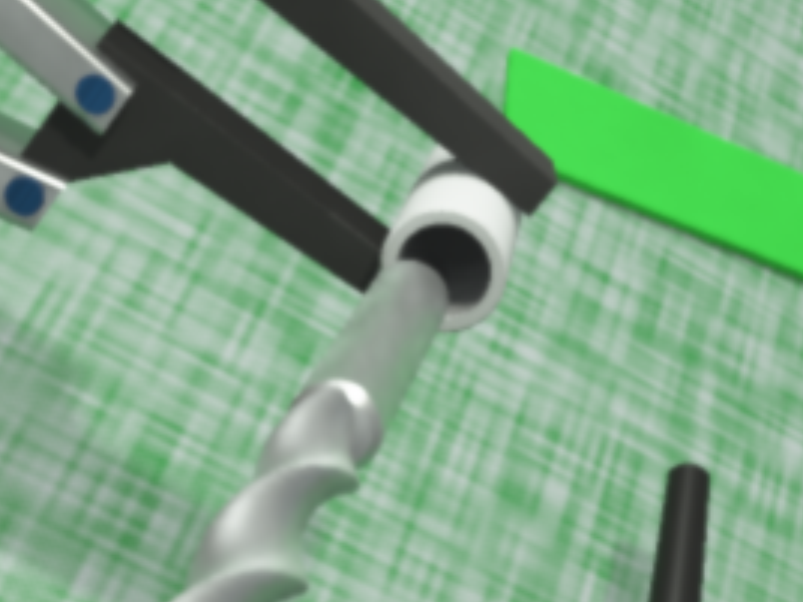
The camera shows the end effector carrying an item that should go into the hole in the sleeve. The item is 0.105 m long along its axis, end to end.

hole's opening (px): (443, 271)
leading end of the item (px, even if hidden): (410, 297)
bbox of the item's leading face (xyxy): [379, 266, 441, 328]
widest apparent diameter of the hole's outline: 98 px
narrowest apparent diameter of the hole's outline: 94 px
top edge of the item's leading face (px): (409, 266)
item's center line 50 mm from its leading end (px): (326, 442)
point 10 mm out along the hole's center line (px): (435, 293)
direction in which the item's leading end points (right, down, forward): [0.08, -0.42, 0.90]
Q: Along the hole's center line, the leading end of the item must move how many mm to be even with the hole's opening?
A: Hard to tell from nearly end-on: roughly 0 to 18 mm. A side view would settle it.
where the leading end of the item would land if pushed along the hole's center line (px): (413, 291)
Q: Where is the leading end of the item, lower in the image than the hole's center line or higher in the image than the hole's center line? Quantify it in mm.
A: lower, 2.3 mm
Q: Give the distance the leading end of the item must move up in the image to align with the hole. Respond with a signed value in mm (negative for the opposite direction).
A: 2.3
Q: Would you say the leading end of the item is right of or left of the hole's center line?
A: left
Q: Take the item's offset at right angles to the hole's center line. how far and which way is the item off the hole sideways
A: 3.4 mm left
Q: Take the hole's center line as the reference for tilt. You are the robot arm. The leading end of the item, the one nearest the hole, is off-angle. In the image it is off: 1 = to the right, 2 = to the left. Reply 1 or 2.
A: 1
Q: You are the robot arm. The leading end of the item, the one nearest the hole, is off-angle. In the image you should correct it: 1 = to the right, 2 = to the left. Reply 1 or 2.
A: 2
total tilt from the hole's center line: 3°
